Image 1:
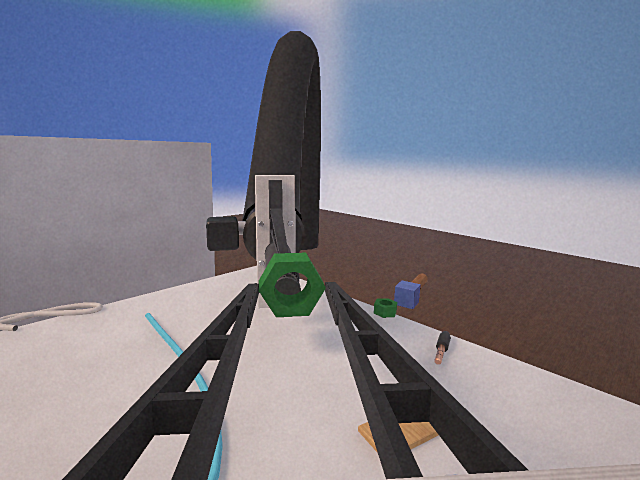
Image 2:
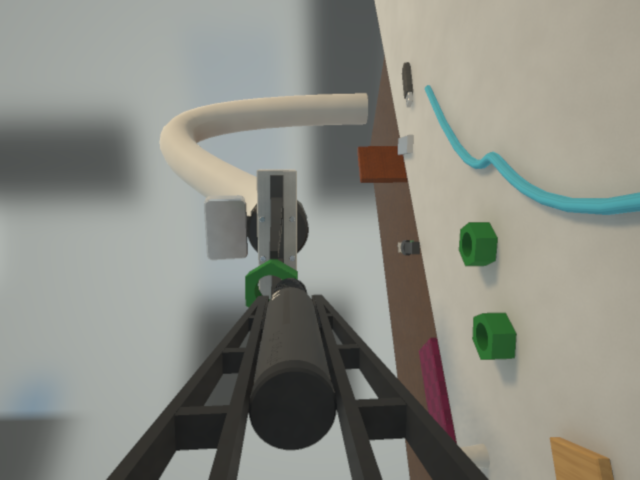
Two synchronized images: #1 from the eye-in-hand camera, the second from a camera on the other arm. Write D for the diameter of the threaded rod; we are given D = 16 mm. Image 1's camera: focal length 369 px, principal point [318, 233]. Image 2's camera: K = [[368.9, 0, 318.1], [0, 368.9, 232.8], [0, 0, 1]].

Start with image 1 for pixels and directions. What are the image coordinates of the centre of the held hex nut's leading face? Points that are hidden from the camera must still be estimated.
[290, 278]

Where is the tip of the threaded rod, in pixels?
[286, 292]

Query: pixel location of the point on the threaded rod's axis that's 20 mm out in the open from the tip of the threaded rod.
[288, 305]

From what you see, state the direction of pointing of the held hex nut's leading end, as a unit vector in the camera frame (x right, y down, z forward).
[-0.16, -0.23, 0.96]

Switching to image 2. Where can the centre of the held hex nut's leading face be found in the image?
[270, 291]

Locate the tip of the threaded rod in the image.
[290, 293]

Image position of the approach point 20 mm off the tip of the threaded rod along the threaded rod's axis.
[290, 283]

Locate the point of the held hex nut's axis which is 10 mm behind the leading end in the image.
[273, 286]

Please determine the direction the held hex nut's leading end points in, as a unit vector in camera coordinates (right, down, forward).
[0.01, 0.10, -0.99]

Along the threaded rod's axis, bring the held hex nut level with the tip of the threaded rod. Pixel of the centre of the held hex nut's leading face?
[269, 297]

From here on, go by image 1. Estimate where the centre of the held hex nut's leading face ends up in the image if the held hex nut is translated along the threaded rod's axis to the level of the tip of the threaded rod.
[288, 273]

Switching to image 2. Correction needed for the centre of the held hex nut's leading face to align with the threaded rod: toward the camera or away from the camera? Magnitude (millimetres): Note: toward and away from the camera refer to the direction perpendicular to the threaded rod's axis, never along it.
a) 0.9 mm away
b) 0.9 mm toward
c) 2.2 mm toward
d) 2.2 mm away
c

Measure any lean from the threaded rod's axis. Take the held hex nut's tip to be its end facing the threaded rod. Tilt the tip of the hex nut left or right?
Right

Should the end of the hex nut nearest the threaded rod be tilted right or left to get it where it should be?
right

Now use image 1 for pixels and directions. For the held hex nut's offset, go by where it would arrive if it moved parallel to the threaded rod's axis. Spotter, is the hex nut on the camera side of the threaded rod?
Yes
